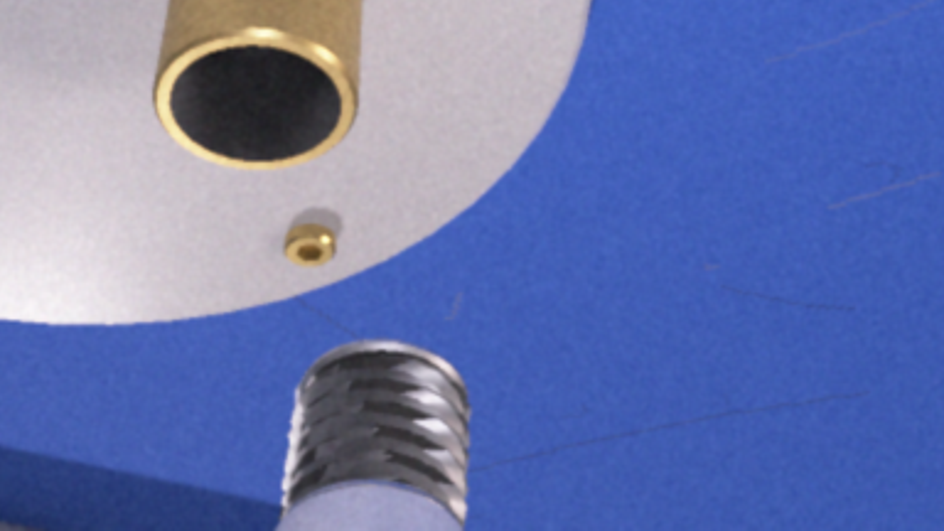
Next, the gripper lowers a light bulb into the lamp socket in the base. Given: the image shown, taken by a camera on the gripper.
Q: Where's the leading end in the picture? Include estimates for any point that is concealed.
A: [384, 393]
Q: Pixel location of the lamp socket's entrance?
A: [256, 105]
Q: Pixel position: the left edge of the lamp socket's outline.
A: [168, 101]
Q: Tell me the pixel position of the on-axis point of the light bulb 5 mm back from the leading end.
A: [378, 454]
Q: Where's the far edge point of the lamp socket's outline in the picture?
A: [254, 162]
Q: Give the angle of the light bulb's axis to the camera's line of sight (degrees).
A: 49.7 deg
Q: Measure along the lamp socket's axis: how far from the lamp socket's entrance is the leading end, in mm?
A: 25 mm
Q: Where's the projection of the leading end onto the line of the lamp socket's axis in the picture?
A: [226, 377]
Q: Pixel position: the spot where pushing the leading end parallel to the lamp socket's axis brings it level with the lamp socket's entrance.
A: [389, 124]
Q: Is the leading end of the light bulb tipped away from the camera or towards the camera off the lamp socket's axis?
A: Away
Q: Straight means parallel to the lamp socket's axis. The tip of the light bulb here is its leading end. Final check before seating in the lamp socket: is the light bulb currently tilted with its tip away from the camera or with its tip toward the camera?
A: It is tilted with its tip 7.2° away from the camera.
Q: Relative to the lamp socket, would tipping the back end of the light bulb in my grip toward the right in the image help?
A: Yes
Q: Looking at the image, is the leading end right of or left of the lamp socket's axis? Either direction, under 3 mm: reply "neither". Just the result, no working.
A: Right
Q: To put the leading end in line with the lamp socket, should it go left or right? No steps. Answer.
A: Left
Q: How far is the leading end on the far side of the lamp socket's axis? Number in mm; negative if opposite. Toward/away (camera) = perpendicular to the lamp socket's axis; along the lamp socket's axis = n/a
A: +2
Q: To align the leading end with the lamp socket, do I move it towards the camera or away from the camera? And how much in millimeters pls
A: Towards, 2 mm
